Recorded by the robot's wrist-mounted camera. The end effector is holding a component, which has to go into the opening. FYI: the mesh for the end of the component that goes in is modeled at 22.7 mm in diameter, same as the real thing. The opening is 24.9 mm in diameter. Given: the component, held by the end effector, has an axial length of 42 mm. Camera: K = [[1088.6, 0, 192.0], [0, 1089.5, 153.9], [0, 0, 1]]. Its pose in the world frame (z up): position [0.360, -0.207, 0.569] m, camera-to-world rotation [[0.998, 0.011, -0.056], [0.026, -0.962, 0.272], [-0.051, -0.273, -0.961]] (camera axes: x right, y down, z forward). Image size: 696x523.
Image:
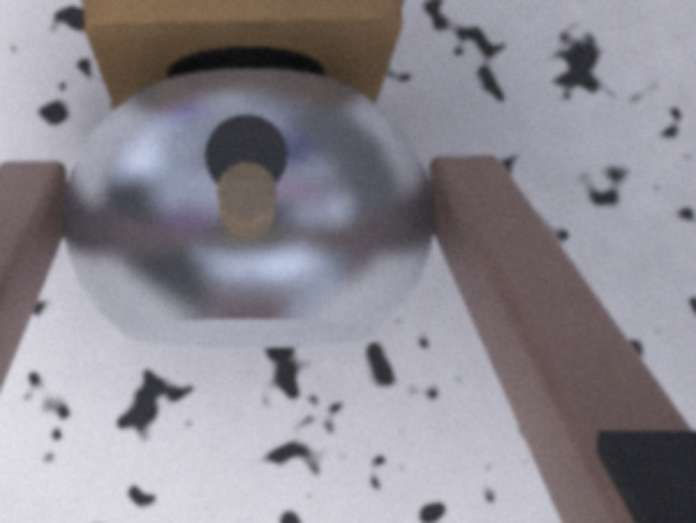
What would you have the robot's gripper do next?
It's lined up and straight, so guide it straight in.

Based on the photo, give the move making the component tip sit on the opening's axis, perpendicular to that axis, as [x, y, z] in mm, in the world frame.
[0.0, 0.0, -0.6]

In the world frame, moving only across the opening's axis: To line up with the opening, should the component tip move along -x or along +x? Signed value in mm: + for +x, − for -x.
0.0

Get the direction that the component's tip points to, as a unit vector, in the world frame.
[-0.02, 1.00, 0.00]

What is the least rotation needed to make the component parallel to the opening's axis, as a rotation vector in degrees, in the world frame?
[0, 0, 0]
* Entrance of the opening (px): (245, 75)
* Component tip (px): (245, 74)
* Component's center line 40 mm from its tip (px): (248, 323)
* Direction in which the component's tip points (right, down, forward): [0.00, -0.96, 0.27]

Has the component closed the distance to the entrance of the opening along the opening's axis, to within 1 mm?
Yes
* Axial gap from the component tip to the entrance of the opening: 0.2 mm
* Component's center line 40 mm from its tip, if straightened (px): (247, 323)
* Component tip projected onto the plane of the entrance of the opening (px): (245, 73)
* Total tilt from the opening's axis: 0°
